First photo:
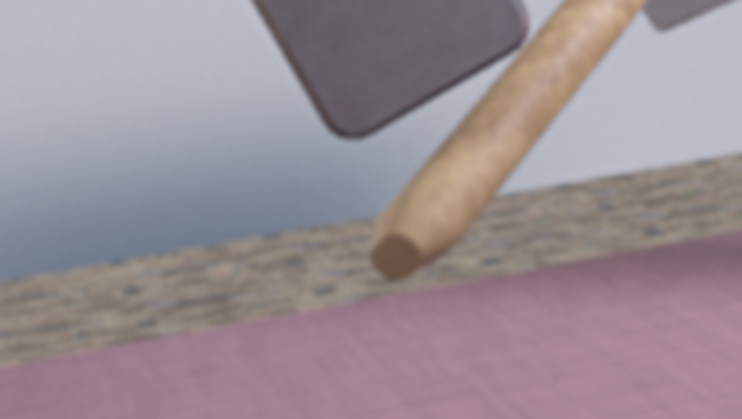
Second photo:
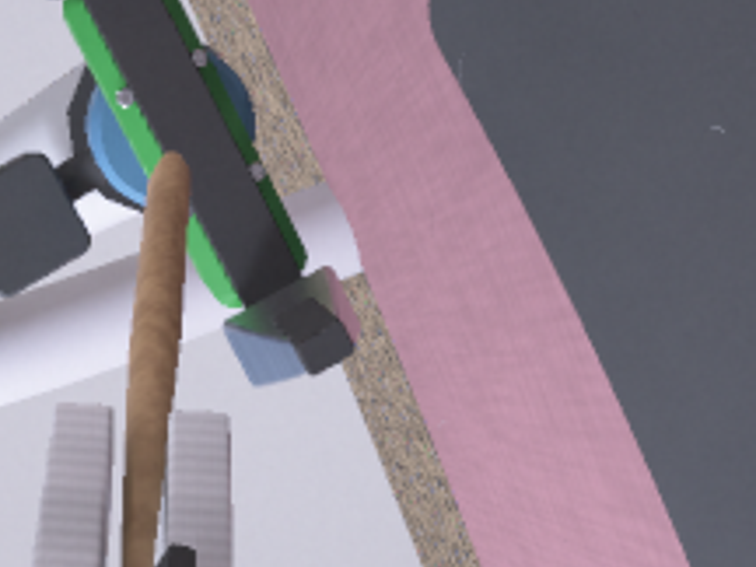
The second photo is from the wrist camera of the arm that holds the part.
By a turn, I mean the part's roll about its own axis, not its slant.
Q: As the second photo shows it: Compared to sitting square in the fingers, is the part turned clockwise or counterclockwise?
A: Clockwise
